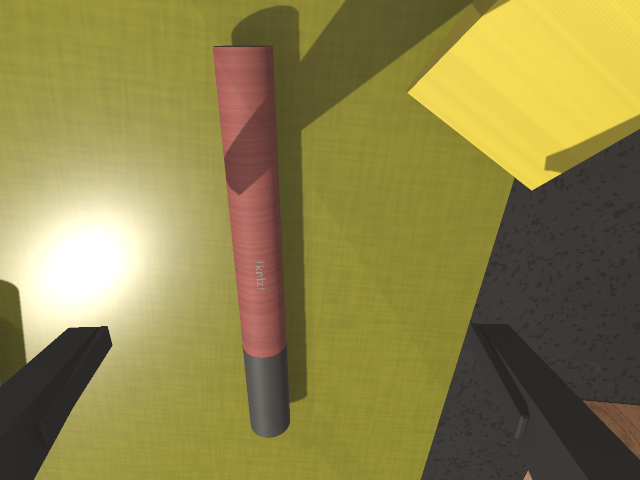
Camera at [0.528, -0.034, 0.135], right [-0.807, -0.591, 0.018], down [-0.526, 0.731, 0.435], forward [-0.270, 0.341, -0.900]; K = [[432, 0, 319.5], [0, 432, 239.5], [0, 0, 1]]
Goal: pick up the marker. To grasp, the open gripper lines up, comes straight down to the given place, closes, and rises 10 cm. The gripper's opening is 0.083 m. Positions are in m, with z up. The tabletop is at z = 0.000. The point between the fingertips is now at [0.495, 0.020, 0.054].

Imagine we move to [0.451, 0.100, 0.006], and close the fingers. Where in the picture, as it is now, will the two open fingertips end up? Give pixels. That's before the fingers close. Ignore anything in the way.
[175, 434] and [371, 431]

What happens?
The fingers miss it, and close on air.
